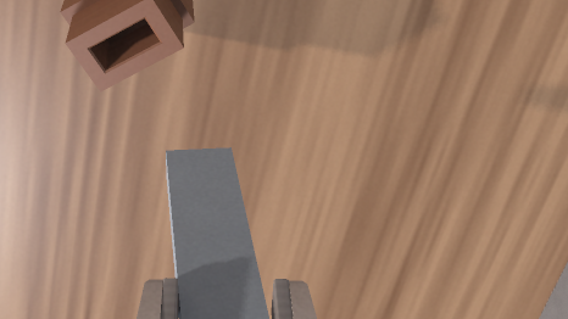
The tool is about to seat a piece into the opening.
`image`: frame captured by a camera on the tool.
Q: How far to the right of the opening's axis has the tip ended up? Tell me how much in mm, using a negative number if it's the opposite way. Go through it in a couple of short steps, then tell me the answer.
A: Tip at [198, 160], opening at [124, 45]
Gap along the axis ≈ 18.6 mm
Pushed straight in, it lands at [195, 113]
Its miss has a component of 71.2 px right
Scale that way ≈ 4.72 px/mm
Offset = 71.2 / 4.72 = 15.1 mm
Answer: +15.1

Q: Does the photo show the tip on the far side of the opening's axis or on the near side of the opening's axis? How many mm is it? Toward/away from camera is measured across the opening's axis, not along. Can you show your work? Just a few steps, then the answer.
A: Tip at [198, 160], opening at [124, 45]
Gap along the axis ≈ 18.6 mm
Pushed straight in, it lands at [195, 113]
Its miss has a component of 66.6 px to the far side
Scale that way ≈ 4.16 px/mm
Offset = 66.6 / 4.16 = 16.0 mm
Answer: Far side, 16.0 mm

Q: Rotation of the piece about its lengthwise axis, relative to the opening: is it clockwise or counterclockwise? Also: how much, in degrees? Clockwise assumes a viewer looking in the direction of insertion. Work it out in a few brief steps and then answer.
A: Across its tip, its midline runs from [166, 162] to [230, 159]
Matched to the opening, that would run from [170, 175] to [227, 146]
So it's rolled about 30° clockwise
Answer: Clockwise, 30°

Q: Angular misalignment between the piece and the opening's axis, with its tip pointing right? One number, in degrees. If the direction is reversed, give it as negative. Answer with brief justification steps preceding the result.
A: Tip at [198, 160]
30 mm back along its center line: [214, 267]
If it were straight, that would be at [205, 264]
The difference has a component of 9.4 px right
At about 6.15 px/mm, that's 9.4 / 6.15 = 1.5 mm
Its tail end leans asin(1.5 / 30) = 3° that way, so its tip points left
Answer: -3

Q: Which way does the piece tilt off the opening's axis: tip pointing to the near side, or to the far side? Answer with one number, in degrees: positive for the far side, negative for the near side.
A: -1

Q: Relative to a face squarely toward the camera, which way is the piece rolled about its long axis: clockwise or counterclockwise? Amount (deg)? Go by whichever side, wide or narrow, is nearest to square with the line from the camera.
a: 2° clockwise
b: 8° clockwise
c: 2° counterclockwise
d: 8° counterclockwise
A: b
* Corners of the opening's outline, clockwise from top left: [89, 49], [144, 19], [160, 42], [105, 71]
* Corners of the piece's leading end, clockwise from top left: [165, 150], [231, 147], [230, 170], [166, 173]
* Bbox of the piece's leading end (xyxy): [165, 147, 231, 173]
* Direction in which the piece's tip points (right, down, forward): [-0.10, -0.49, 0.87]
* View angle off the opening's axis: 25°
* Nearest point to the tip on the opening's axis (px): [120, 88]
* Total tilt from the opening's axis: 3°
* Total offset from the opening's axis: 22.0 mm
